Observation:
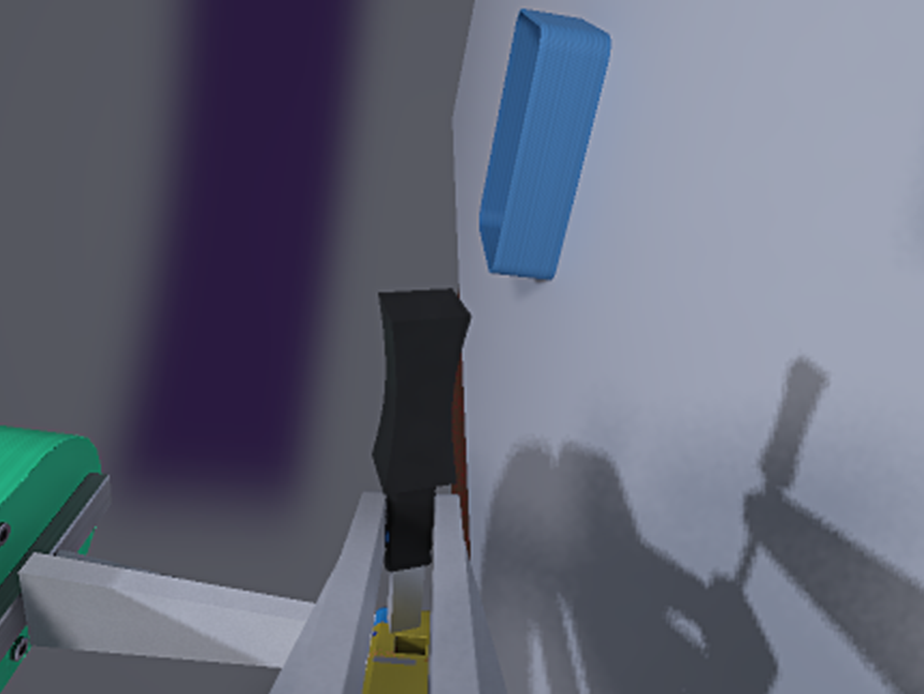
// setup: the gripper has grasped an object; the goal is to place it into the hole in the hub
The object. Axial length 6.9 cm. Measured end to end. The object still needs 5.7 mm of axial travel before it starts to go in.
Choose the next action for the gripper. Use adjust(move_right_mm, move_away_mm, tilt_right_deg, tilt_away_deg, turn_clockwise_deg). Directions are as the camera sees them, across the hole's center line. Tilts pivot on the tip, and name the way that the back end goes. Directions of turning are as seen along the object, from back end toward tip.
adjust(1.5, 0.0, -1, -3, 20)

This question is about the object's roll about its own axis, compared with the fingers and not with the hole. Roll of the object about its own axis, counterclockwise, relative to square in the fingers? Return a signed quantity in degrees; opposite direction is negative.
+17

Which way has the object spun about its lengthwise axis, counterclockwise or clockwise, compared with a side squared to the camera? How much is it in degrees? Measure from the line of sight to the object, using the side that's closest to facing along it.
counterclockwise, 16 degrees
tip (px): [403, 623]
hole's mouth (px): [410, 644]
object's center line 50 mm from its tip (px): [417, 403]
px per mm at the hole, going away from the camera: 4.7
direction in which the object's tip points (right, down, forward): [-0.07, 0.95, 0.32]
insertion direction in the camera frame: [-0.06, 0.93, 0.37]
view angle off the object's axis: 41 degrees
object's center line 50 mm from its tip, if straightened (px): [412, 413]
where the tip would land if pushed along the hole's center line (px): [402, 644]
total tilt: 3 degrees
